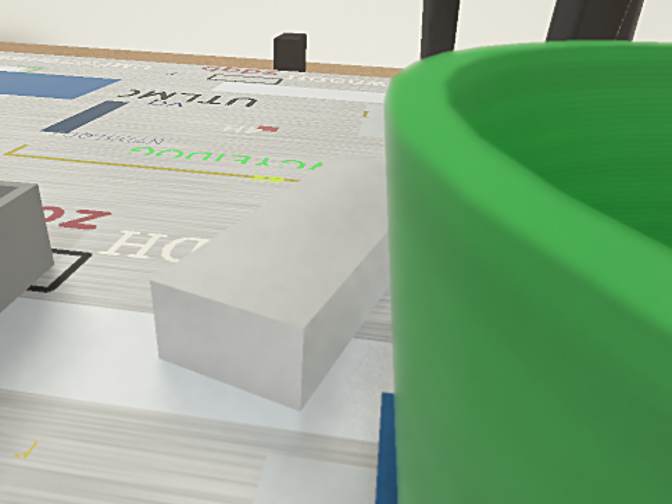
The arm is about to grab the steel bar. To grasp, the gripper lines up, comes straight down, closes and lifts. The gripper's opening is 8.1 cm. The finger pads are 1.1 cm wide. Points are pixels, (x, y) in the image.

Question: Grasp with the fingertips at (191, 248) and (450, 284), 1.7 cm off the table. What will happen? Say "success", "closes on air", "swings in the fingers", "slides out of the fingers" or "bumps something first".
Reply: swings in the fingers
